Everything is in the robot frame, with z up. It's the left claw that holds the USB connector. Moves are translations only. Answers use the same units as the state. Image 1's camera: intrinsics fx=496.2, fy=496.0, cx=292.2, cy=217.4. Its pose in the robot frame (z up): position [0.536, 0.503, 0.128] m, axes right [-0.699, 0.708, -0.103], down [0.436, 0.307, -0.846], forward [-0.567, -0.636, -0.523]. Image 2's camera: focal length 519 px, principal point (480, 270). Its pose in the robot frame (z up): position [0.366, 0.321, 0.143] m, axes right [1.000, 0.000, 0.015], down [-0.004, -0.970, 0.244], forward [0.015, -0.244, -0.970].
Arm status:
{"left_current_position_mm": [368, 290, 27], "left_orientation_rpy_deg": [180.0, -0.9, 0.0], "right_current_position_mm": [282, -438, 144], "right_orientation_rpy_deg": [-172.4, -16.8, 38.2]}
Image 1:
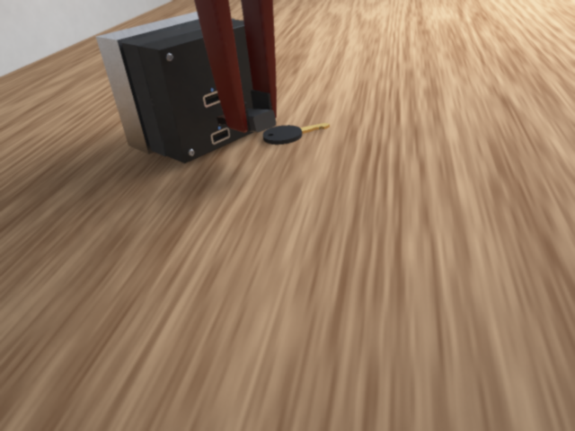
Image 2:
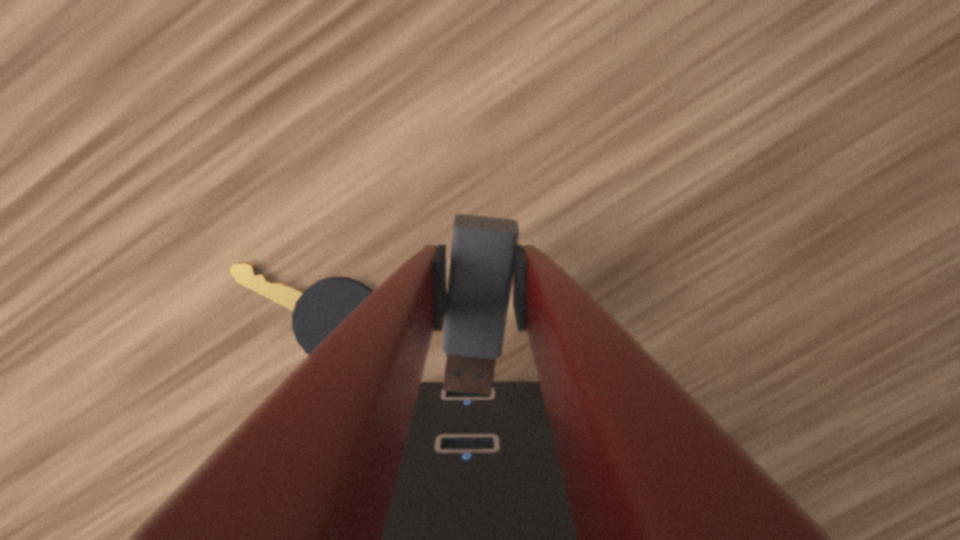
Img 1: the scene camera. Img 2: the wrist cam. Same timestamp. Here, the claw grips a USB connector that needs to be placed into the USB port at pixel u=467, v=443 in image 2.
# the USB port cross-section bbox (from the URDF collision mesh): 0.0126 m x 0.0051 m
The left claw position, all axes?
[368, 290, 27]

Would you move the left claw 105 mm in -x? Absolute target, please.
[263, 290, 27]
